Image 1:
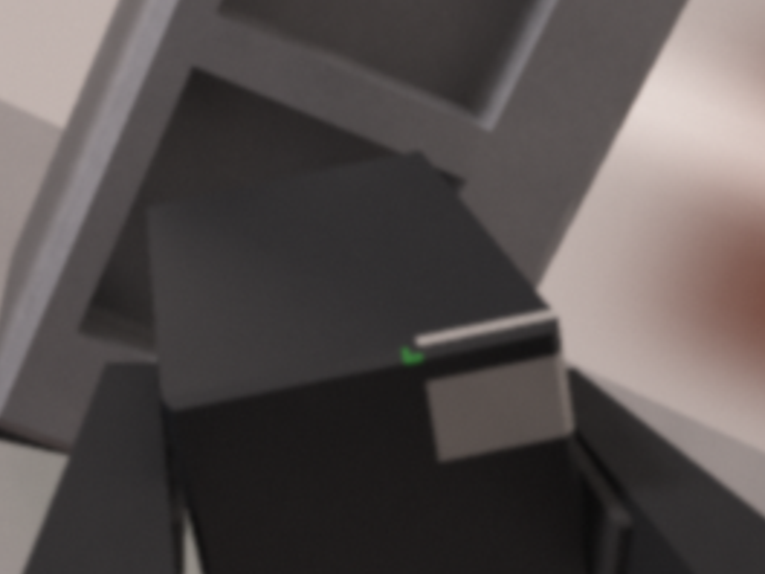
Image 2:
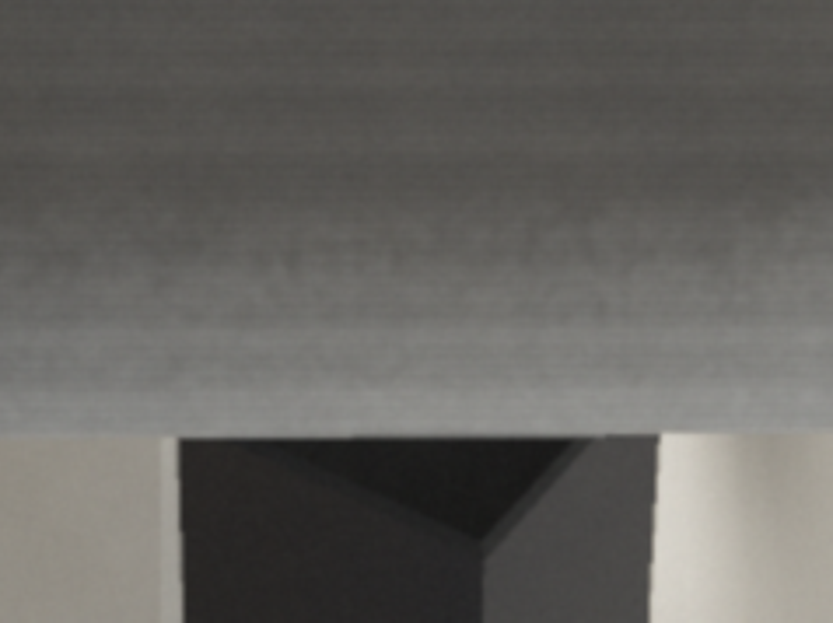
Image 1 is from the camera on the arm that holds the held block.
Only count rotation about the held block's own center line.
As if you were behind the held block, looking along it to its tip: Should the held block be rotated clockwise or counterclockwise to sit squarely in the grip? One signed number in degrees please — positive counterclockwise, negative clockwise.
-13
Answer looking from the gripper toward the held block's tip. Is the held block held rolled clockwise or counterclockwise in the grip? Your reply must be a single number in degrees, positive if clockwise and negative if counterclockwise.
-13
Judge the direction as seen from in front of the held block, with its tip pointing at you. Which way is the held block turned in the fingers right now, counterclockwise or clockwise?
clockwise
